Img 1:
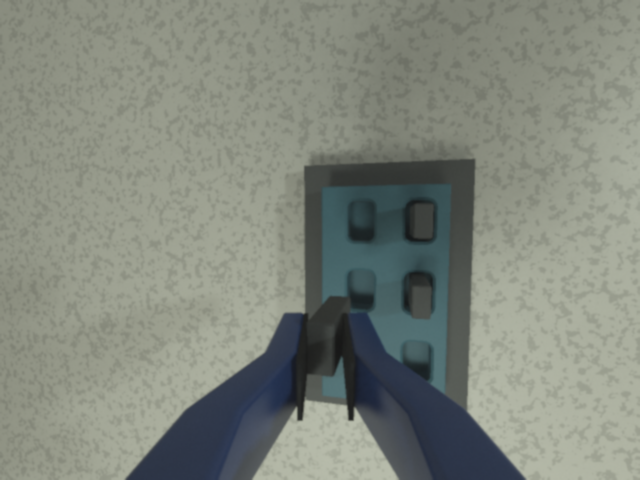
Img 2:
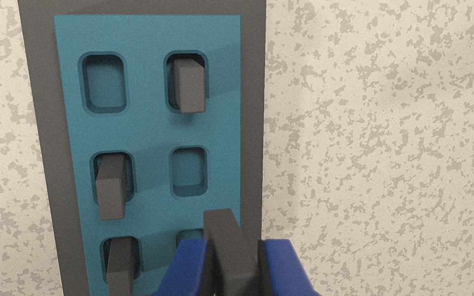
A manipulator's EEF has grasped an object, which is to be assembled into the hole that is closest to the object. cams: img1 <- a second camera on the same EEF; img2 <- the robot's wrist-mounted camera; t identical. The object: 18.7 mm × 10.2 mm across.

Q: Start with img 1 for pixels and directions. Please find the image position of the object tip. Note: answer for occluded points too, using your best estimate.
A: [339, 315]
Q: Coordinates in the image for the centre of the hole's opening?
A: [360, 290]
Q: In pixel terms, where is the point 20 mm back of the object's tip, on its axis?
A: [331, 329]
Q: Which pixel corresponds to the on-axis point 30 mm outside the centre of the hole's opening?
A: [354, 301]
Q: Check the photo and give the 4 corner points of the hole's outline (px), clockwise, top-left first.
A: [346, 270], [373, 270], [373, 310], [346, 309]
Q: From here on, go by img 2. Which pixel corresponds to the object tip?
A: [217, 231]
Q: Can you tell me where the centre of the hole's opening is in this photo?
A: [190, 173]
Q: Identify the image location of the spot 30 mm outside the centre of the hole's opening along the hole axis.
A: [198, 198]
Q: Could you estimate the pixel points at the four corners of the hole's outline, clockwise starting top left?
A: [171, 149], [207, 147], [208, 196], [173, 199]
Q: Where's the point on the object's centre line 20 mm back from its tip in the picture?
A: [228, 262]
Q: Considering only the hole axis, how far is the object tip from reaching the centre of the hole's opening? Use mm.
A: 59 mm
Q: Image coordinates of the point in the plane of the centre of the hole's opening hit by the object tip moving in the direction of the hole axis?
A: [196, 174]
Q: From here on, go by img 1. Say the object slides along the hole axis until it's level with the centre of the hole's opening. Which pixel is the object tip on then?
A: [355, 289]
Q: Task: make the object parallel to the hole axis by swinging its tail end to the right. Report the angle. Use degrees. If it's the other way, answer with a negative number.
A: 0
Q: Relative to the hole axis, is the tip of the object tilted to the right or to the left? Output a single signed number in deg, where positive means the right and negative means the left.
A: 0
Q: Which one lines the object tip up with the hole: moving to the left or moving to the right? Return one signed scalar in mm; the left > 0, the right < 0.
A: -3
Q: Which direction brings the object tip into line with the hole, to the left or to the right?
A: Right
